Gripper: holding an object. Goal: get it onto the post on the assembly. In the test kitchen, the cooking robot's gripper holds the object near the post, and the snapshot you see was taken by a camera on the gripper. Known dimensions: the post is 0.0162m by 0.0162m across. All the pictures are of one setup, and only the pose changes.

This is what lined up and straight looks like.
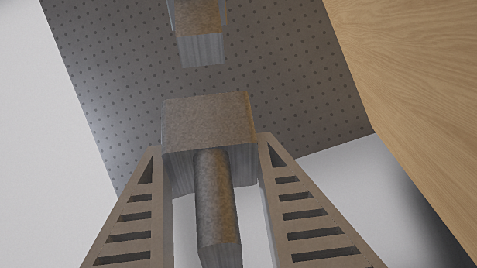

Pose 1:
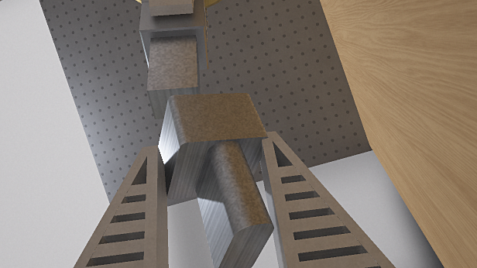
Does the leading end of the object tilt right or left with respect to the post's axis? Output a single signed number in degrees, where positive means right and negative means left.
-12
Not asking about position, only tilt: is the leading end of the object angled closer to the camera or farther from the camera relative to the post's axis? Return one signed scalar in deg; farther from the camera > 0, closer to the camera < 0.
7
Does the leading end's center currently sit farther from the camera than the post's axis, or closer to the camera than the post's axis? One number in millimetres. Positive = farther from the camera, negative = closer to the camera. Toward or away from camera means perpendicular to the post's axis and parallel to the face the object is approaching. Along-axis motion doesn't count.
-3.8
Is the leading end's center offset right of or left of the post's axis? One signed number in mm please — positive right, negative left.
8.7
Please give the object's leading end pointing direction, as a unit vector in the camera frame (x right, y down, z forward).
[-0.27, -0.64, 0.72]

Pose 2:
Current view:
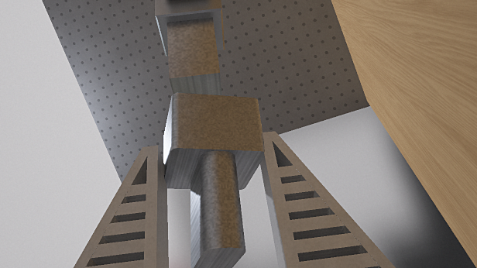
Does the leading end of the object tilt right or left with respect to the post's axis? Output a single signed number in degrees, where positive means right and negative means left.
2
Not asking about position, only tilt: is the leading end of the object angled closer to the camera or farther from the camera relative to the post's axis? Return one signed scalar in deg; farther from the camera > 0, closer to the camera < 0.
3
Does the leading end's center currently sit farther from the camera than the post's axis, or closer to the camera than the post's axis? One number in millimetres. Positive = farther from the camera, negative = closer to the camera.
-2.8
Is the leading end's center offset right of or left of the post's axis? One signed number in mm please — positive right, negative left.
2.9
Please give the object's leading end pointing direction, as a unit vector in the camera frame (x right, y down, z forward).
[-0.07, -0.76, 0.64]

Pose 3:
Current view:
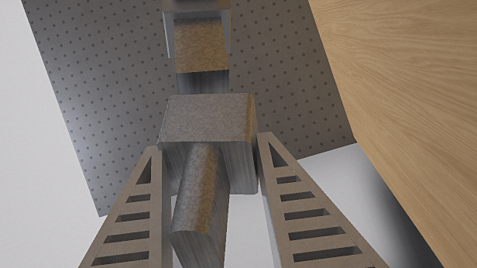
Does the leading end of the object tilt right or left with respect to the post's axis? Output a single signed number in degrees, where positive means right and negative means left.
11
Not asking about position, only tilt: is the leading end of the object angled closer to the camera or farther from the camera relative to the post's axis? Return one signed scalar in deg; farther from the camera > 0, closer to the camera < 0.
8
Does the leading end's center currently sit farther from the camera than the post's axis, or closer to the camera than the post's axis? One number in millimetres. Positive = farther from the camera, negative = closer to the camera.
5.5
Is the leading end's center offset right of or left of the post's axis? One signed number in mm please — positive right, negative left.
3.0
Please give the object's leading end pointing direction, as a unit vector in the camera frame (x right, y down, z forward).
[0.10, -0.66, 0.75]

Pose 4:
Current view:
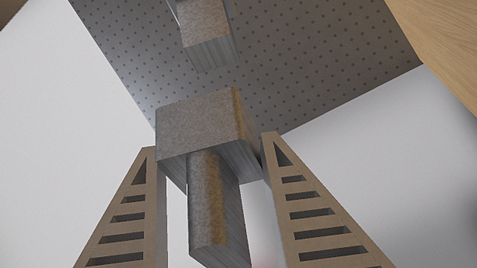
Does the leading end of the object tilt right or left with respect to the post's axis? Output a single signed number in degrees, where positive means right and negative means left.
4
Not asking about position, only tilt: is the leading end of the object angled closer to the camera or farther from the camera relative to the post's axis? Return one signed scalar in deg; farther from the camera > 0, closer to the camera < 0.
5
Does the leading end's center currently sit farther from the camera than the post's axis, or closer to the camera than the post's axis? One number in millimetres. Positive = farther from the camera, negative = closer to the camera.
1.7
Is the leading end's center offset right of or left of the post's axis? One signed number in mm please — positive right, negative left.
-5.9
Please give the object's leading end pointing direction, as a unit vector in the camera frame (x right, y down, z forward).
[-0.10, -0.73, 0.67]

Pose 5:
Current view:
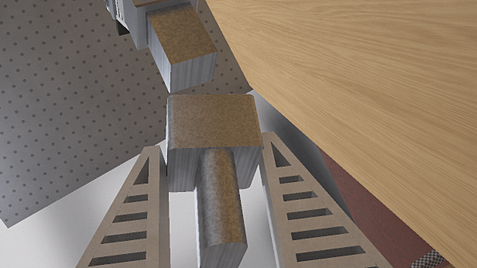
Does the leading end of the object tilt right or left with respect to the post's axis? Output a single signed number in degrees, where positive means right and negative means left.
17
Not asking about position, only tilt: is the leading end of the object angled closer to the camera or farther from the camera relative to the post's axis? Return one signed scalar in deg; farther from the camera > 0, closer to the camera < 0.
12
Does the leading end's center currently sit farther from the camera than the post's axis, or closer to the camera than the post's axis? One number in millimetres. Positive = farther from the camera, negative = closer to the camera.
0.3
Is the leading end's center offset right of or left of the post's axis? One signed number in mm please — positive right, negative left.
-2.4
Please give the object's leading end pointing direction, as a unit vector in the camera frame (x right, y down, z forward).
[-0.10, -0.73, 0.67]

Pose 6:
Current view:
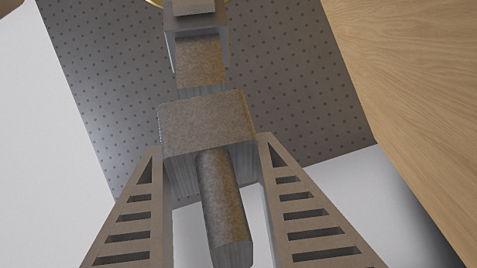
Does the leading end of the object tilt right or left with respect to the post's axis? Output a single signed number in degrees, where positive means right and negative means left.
-6
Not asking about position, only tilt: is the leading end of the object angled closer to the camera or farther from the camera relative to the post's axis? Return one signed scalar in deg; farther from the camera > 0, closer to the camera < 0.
-1
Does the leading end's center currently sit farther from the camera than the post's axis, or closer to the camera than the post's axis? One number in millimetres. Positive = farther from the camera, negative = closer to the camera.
-6.1
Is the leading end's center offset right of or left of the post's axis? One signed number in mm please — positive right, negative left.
-0.6
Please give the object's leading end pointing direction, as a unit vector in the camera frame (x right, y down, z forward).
[-0.20, -0.73, 0.66]
